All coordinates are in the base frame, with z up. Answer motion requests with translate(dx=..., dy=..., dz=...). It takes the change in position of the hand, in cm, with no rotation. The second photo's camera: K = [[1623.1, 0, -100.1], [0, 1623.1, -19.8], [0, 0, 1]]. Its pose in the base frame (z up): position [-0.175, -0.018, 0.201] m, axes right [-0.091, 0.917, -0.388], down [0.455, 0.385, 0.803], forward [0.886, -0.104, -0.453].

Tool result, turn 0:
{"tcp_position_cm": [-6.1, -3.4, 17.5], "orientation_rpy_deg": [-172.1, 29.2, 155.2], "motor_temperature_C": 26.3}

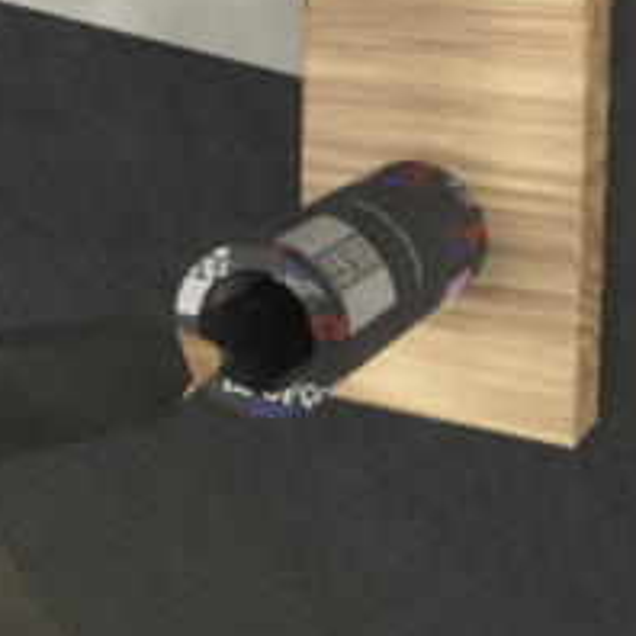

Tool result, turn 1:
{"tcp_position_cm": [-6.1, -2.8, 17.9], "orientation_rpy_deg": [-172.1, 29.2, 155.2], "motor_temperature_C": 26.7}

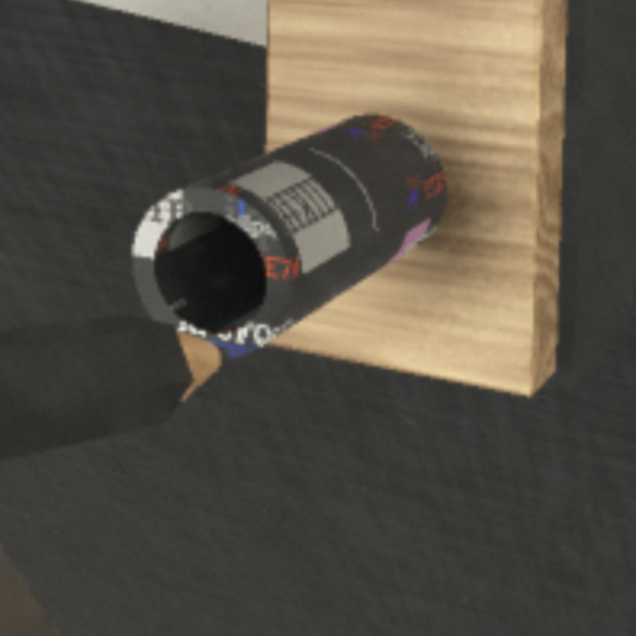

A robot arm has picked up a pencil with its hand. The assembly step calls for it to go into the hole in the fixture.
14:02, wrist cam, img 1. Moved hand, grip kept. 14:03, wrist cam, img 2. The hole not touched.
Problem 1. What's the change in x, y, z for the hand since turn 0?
[0.0, 0.6, 0.4]
